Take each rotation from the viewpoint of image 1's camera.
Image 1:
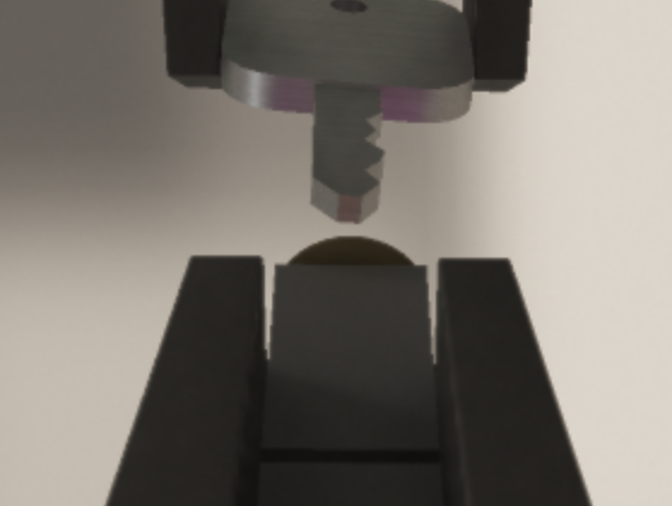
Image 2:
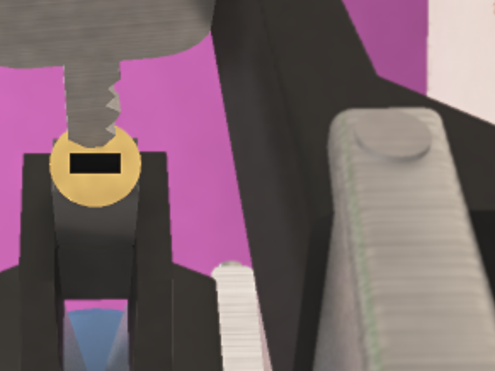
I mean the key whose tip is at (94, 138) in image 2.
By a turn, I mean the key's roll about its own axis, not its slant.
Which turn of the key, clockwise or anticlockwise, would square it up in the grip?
Anticlockwise
